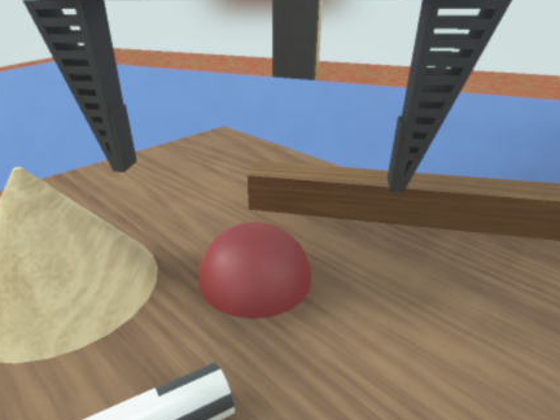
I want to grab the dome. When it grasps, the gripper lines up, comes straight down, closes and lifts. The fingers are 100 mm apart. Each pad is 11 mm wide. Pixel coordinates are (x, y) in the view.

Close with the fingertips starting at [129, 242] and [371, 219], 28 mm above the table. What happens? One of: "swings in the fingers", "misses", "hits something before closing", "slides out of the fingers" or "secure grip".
misses
